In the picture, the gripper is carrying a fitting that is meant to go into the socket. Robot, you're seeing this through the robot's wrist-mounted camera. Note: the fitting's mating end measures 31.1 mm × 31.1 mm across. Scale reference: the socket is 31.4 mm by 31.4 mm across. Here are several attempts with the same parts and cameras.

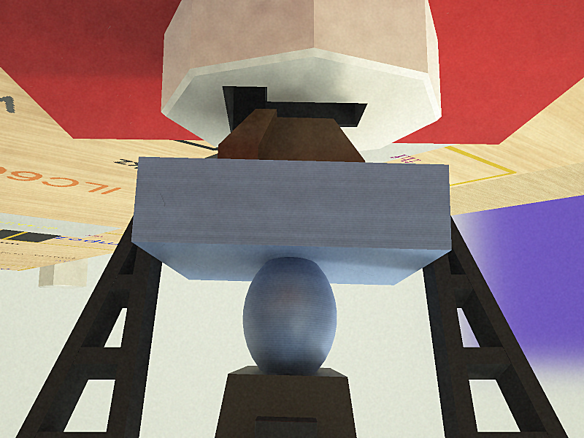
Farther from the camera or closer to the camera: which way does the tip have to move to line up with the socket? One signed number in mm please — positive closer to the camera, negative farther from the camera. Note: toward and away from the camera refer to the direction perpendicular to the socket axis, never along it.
-2.8
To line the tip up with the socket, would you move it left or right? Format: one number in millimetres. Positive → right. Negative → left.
-0.1
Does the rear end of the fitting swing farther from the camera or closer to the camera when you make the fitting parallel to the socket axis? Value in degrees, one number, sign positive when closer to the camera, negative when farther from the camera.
-2
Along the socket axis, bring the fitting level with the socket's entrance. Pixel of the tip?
[295, 110]
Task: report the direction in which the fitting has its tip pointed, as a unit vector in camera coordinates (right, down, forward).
[0.03, -0.98, 0.22]

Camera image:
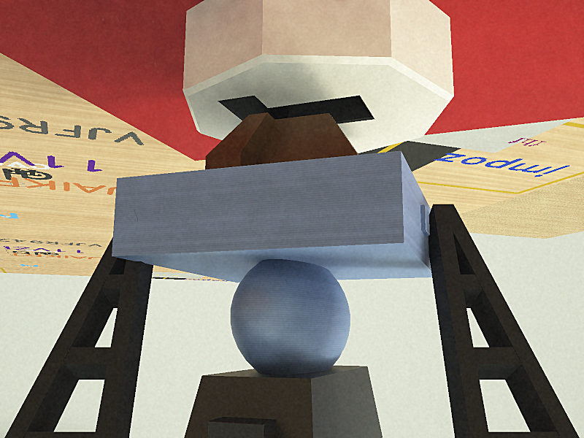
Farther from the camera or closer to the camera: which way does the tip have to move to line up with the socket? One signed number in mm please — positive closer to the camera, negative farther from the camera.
-10.4
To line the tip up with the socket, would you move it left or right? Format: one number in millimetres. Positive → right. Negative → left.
1.7
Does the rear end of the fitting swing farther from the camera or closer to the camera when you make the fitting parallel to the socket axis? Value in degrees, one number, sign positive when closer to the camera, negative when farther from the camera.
0
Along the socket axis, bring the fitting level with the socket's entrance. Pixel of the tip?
[297, 99]
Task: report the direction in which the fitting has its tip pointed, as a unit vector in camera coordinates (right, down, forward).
[0.00, -0.98, 0.20]

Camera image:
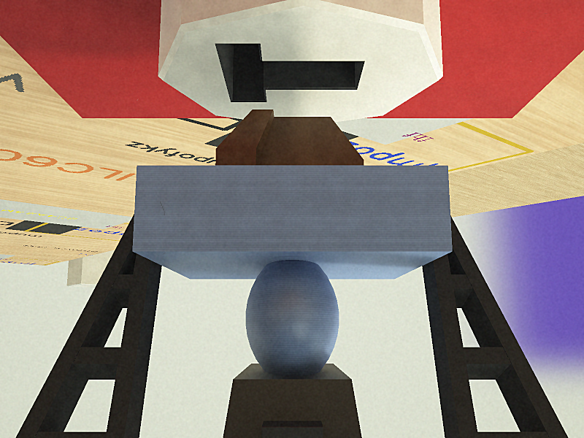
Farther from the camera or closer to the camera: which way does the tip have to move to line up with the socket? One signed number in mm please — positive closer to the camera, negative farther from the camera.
0.0
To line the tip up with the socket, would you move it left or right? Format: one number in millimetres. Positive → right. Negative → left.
0.0
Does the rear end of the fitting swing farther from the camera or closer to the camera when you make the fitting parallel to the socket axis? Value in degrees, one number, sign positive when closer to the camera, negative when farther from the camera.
0
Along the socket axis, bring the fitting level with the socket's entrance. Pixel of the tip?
[292, 76]
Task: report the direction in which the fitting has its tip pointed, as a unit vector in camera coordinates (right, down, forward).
[0.00, -0.98, 0.18]

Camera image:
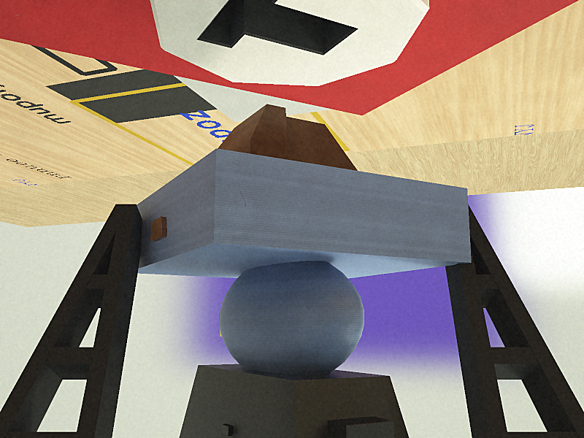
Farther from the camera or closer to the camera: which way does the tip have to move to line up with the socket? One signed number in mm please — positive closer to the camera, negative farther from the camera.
0.0
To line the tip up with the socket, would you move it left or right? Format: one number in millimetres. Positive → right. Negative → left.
0.0
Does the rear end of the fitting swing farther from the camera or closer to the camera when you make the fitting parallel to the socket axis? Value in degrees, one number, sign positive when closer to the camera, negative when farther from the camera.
0
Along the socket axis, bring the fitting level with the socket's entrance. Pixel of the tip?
[283, 26]
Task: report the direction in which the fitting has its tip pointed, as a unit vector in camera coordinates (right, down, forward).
[0.00, -0.98, 0.18]

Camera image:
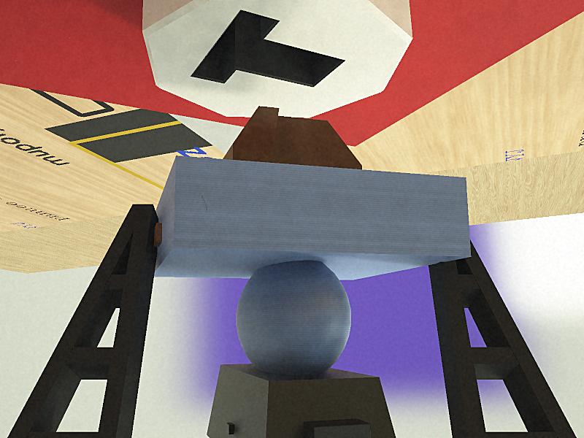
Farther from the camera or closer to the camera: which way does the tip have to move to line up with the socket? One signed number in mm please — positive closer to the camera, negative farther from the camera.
-5.5
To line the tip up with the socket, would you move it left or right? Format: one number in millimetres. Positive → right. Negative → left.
-2.5
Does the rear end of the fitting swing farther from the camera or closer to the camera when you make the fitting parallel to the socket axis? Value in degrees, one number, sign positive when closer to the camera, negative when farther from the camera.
4
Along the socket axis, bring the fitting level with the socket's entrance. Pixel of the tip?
[283, 49]
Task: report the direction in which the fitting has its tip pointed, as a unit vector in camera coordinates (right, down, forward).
[-0.01, -0.98, 0.18]

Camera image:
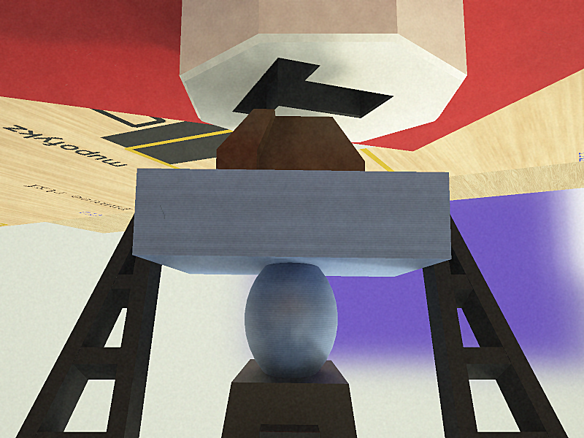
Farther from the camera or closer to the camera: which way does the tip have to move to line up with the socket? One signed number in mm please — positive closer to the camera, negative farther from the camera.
-2.2
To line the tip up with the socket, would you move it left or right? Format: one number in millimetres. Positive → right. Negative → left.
5.5
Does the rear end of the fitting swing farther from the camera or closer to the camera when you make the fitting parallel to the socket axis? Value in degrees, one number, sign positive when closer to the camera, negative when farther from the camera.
2
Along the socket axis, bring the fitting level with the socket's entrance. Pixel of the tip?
[293, 94]
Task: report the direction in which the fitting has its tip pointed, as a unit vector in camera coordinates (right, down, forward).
[0.01, -0.99, 0.15]

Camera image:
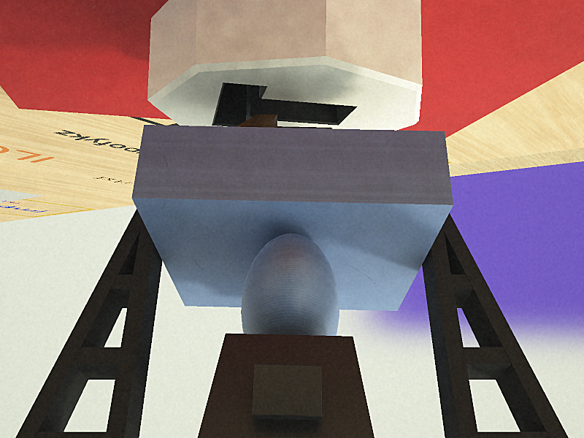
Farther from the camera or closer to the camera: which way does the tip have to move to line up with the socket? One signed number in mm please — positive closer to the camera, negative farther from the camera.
0.5
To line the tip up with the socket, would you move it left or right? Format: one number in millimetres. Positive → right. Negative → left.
-2.8
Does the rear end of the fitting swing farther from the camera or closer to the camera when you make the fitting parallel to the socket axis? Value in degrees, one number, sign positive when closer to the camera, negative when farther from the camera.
-20
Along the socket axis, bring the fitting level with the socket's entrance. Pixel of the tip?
[294, 112]
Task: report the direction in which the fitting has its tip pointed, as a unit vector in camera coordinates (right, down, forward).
[0.02, -0.89, 0.46]

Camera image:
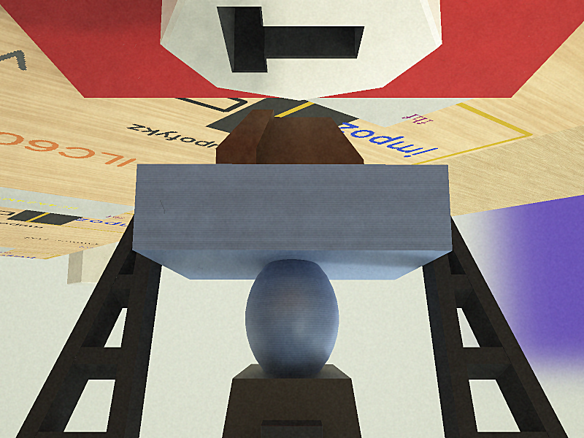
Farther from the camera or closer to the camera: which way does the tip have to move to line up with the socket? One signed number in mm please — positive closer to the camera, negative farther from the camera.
0.1
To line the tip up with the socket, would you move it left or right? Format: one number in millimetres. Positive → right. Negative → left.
0.1
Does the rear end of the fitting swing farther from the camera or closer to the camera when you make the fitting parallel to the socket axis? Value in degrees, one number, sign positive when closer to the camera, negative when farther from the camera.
0
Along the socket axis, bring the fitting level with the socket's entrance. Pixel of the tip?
[292, 43]
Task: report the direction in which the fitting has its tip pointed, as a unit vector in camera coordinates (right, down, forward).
[0.00, -0.98, 0.19]
